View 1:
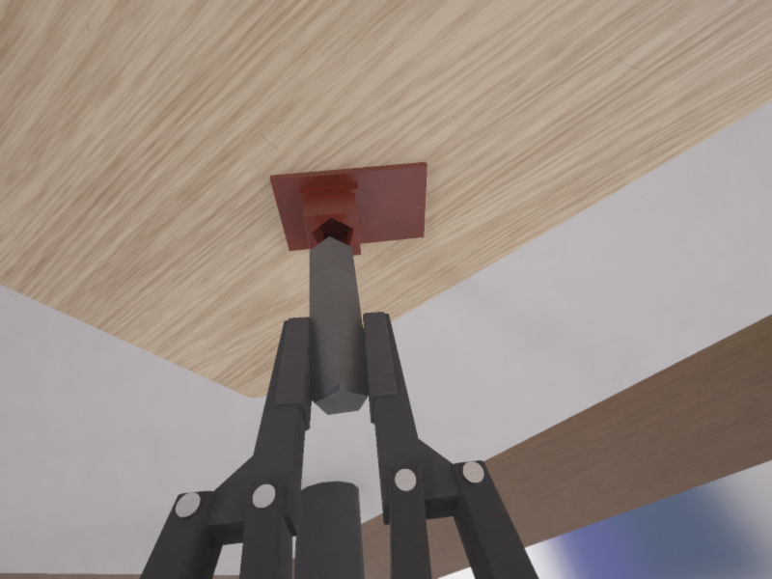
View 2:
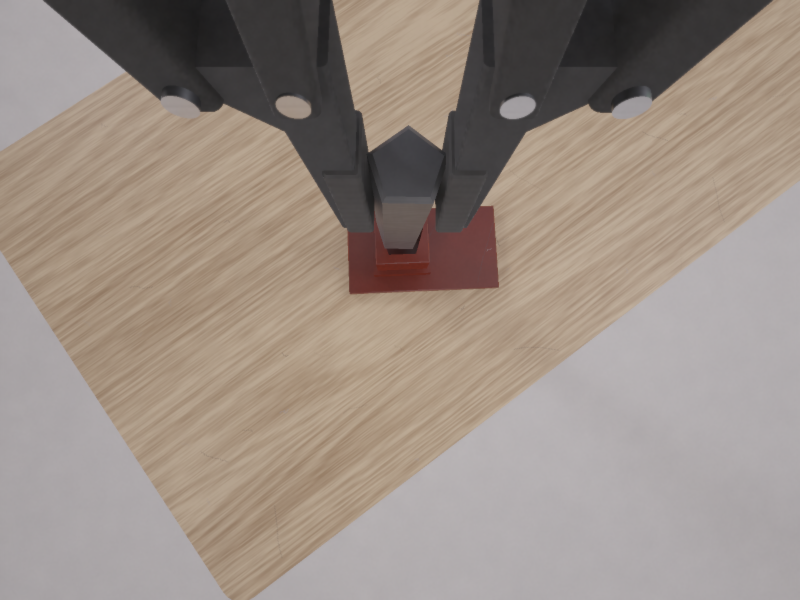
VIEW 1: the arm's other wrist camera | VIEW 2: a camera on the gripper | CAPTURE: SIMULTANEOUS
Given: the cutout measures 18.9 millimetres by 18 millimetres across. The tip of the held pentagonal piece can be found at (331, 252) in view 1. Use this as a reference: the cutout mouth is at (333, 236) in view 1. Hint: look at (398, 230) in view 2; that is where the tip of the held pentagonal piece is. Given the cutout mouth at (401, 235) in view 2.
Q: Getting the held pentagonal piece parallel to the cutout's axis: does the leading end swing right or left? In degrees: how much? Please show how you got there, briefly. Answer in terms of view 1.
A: Leading end at (331, 252)
50 mm back along its center line: (338, 350)
If it were straight, that would be at (333, 344)
The difference has a component of 4.3 px right
At about 3.1 px/mm, that's 4.3 / 3.1 = 1.4 mm
Its back end leans asin(1.4 / 50) = 2° that way, so its leading end points left
Answer: right, 2°
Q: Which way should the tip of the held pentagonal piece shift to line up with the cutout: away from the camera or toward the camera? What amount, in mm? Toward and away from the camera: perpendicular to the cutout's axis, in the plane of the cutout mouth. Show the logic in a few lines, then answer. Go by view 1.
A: View 1: leading end at (331, 252), cutout at (333, 236)
View 2: leading end at (398, 230), cutout at (401, 235)
Let g be the gap along the axis, d the offset away from view 1's camera, and s the offset to the right in view 1
s ≈ -1.3 mm
In view 1 it looks 6.6 mm out along the axis: 0.55 g + 0.83 d + 0.01 s = 6.6
In view 2 it looks 2.1 mm out along the axis: 0.25 g - 0.97 d - 0.01 s = 2.1
Solving: g = 11.0 mm, d = 0.7 mm
Answer: toward, 0.7 mm
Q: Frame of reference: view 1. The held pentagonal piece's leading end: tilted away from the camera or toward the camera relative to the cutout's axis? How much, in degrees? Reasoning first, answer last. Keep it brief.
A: If it were straight, the held pentagonal piece would be seen about 36° from end-on
It's seen about 40° from end-on
Its back end leans 40 - 36 = 4° away from the camera, so its leading end points toward the camera
Answer: toward, 4°
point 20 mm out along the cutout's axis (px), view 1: (334, 264)
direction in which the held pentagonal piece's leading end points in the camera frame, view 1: [-0.16, -0.71, 0.68]
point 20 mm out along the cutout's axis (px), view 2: (402, 222)
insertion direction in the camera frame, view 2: [-0.02, 0.09, 1.00]
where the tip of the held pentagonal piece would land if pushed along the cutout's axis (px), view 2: (398, 237)
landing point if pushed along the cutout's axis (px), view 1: (330, 237)
